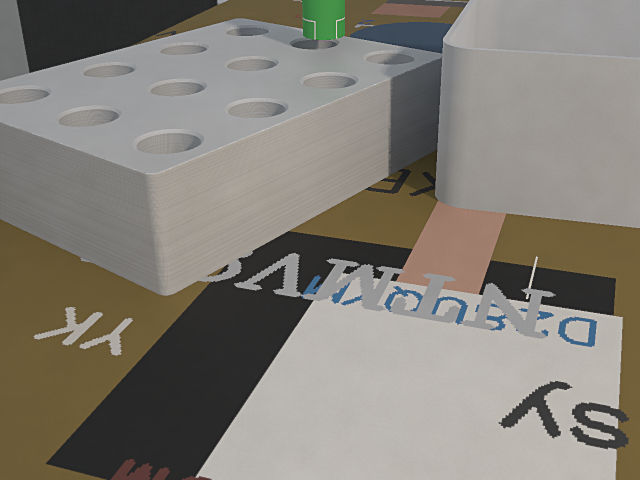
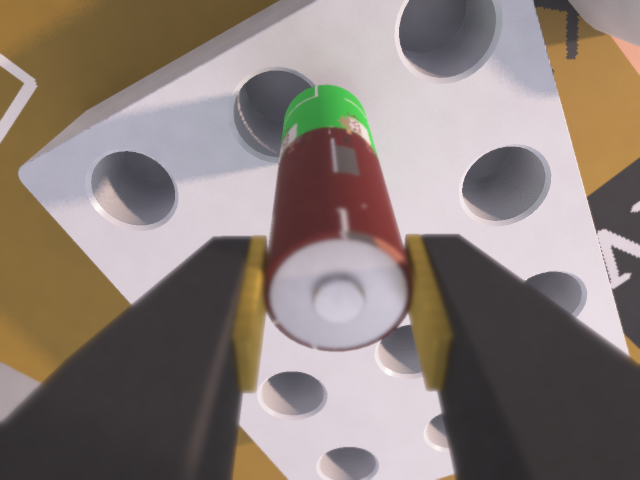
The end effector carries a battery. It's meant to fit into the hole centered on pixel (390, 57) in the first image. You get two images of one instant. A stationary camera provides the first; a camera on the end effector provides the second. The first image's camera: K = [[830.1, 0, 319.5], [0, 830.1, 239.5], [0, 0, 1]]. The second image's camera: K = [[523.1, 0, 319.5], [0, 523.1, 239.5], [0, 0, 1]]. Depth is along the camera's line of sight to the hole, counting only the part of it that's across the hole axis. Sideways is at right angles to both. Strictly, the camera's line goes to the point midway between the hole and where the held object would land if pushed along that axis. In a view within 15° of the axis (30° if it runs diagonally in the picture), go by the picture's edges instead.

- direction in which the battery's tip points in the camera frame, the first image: [0.01, 0.88, 0.47]
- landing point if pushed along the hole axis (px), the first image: (324, 48)
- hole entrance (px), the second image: (448, 29)
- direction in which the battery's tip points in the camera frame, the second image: [-0.02, -0.53, 0.85]

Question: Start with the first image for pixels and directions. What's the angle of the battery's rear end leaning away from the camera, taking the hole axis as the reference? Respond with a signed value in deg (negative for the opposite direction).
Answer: 0
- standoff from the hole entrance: 6.6 mm
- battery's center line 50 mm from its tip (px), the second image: (333, 225)
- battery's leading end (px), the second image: (325, 126)
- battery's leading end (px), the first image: (323, 35)
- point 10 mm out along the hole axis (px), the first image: (390, 36)
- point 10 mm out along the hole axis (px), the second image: (458, 38)
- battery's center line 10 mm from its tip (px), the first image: (323, 15)

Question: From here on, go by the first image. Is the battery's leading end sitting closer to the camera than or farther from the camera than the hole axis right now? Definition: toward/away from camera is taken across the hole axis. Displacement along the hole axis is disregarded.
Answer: farther

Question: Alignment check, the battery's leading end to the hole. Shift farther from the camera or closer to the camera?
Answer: closer
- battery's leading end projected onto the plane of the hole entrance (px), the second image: (324, 117)
